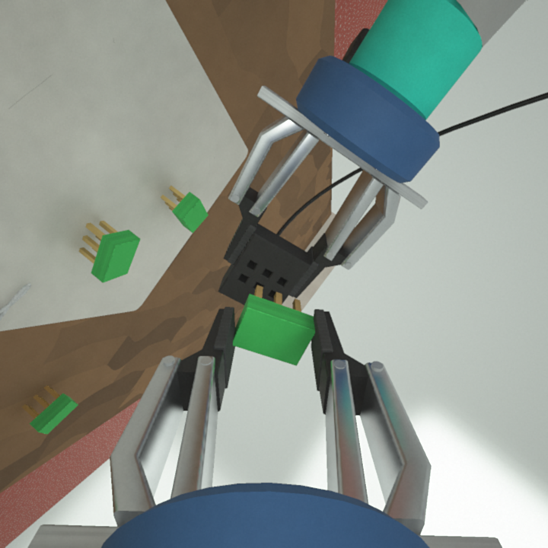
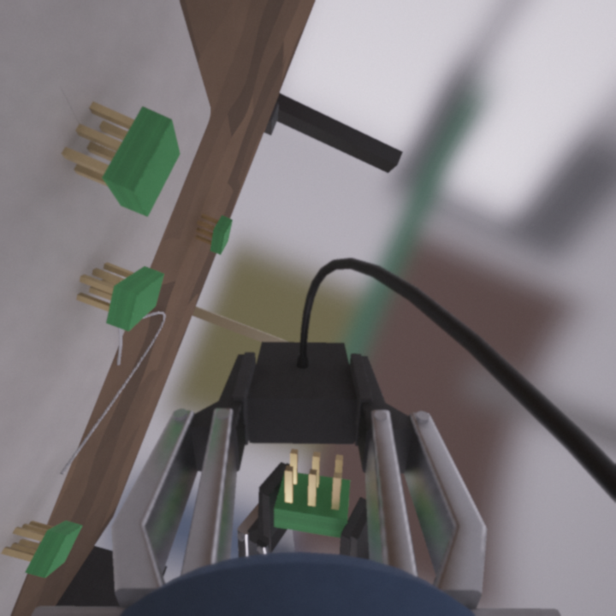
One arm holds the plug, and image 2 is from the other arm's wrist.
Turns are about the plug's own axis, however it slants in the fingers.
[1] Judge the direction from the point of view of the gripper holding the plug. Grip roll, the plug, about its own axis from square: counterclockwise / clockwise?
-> Clockwise
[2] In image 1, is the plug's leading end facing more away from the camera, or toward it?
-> Away
